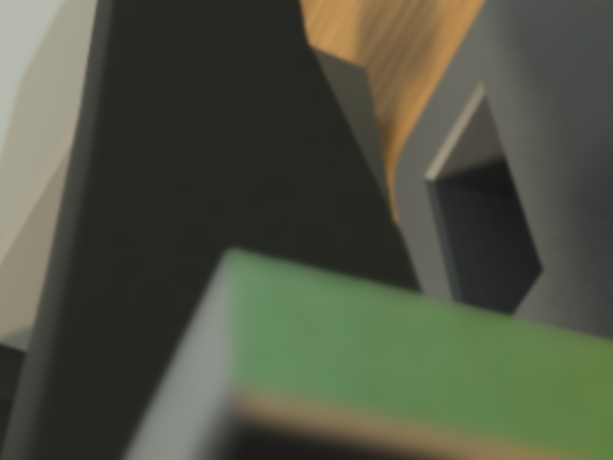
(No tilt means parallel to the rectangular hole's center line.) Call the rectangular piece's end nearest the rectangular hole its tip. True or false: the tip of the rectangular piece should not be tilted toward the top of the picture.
False
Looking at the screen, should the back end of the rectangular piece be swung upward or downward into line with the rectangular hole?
downward
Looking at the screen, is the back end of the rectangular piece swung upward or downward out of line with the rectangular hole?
upward
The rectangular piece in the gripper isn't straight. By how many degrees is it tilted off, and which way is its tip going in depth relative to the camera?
4.8°, tip away from the camera
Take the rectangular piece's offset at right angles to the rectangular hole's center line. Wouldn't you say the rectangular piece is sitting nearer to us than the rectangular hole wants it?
Yes
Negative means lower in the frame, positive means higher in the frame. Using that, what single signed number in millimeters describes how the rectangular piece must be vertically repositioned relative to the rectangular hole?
+0.6 mm
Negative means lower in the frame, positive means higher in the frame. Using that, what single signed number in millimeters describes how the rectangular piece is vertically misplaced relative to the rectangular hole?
-0.6 mm
